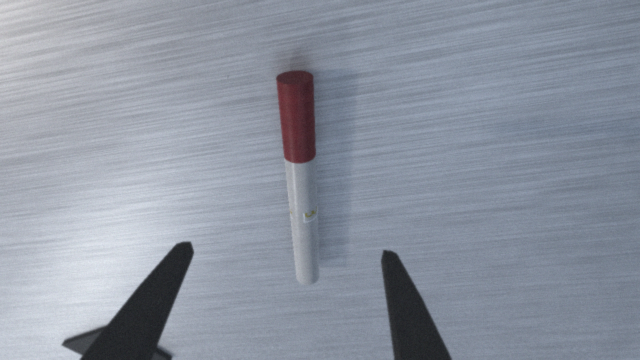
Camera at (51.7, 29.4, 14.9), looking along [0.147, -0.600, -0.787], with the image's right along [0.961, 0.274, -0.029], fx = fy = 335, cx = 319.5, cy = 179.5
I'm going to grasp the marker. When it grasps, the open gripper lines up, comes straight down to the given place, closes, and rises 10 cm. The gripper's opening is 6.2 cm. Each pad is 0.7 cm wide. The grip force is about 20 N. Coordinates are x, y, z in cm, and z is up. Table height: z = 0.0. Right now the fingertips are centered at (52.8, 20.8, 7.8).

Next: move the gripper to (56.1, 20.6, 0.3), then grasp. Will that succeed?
No
